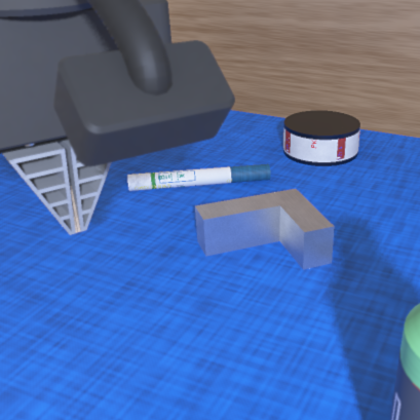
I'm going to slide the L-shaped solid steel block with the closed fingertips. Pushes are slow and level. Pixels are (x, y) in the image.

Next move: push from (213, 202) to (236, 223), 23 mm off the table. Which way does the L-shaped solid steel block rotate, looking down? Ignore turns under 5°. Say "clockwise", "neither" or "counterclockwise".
counterclockwise
